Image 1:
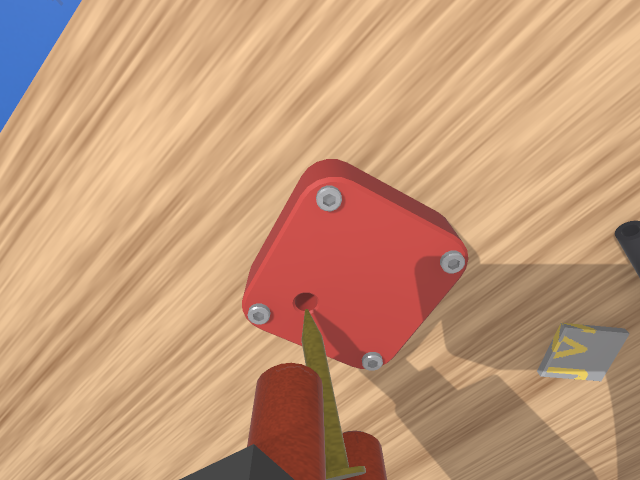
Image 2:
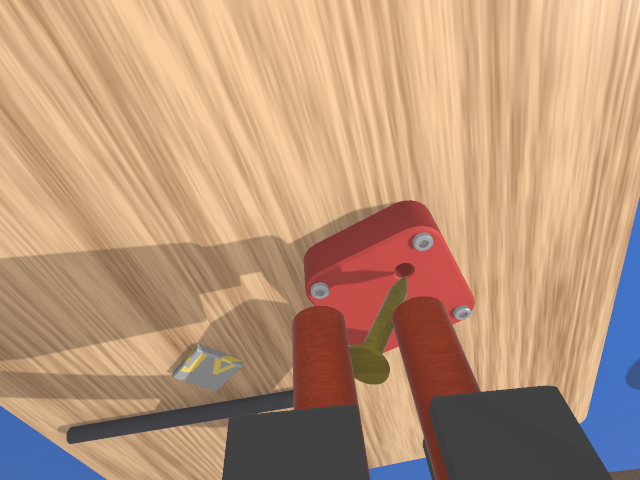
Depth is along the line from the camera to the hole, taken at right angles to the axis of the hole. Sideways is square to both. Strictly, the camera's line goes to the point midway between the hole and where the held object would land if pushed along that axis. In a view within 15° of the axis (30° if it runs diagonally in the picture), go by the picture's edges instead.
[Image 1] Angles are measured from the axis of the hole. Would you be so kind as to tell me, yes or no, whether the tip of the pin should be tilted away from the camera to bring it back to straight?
Yes
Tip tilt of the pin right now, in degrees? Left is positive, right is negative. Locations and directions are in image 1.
+10°
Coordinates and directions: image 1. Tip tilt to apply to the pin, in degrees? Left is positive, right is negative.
-10°
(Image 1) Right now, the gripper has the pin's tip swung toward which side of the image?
Left
